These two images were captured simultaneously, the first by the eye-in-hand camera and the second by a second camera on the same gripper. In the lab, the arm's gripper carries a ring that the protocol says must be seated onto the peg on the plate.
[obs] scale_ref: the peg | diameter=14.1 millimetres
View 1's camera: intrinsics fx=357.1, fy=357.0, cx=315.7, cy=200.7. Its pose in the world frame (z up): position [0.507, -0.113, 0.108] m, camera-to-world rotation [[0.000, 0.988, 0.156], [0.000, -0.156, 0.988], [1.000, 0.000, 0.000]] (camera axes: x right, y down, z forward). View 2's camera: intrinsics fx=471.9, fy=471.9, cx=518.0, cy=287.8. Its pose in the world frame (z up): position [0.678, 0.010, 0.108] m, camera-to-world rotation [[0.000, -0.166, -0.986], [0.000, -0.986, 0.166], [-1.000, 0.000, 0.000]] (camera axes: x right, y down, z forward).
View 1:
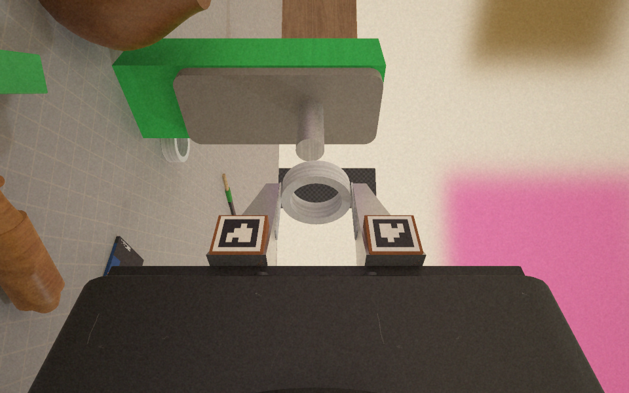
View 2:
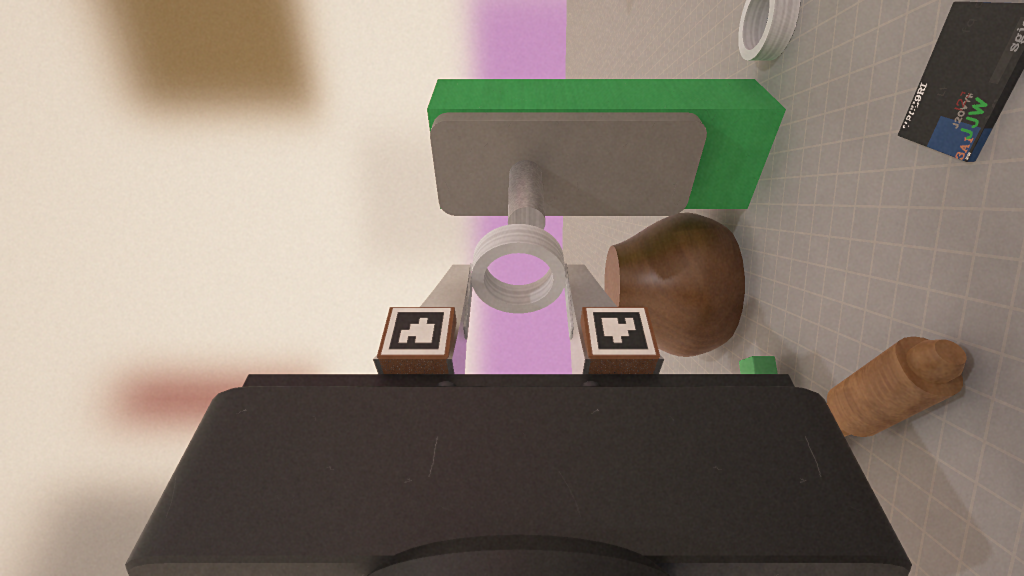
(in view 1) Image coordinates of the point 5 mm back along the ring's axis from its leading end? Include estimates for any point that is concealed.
[316, 193]

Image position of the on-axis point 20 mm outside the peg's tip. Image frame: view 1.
[309, 178]

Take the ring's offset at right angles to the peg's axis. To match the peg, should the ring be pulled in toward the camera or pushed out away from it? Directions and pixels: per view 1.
Pulled in

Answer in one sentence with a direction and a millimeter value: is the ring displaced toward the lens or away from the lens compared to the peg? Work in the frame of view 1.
It is displaced 1.2 mm away from the lens.

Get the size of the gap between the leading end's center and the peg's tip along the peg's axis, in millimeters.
23.3 mm

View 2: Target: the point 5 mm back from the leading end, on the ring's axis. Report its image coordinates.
[518, 270]

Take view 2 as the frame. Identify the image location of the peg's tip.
[526, 223]

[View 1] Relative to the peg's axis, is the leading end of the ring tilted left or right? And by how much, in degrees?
0°

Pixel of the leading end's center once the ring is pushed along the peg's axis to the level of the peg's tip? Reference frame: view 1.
[316, 152]

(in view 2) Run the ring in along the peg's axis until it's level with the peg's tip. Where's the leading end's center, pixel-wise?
[518, 220]

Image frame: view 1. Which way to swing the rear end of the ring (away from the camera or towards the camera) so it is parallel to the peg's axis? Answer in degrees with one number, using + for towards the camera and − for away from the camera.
0

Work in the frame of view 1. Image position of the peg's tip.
[309, 150]

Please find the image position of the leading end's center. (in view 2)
[518, 260]

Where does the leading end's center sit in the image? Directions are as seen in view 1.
[316, 185]

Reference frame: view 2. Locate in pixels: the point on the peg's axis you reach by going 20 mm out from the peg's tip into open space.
[527, 257]
